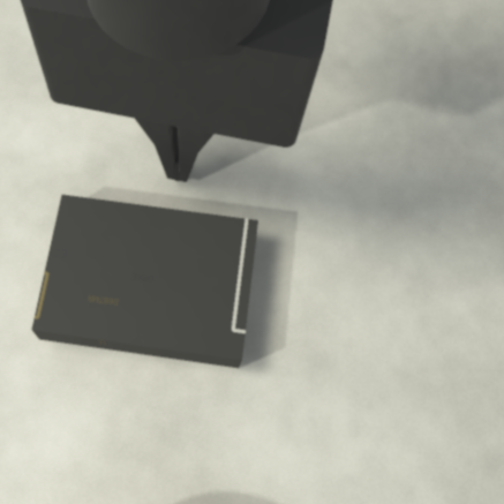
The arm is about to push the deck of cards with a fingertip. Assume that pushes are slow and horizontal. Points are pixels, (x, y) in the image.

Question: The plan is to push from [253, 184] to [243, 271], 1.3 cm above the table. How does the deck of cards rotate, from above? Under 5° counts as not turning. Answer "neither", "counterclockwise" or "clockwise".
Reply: clockwise
